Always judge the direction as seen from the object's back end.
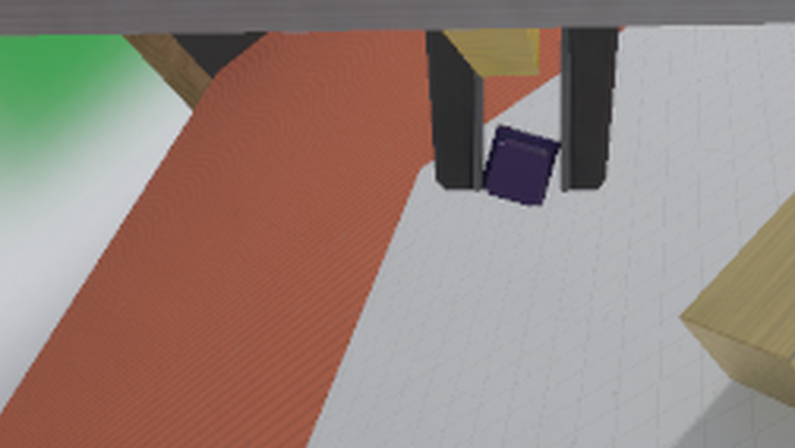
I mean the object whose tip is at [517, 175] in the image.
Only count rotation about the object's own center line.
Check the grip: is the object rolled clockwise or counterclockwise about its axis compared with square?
counterclockwise
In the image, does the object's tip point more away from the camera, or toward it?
toward
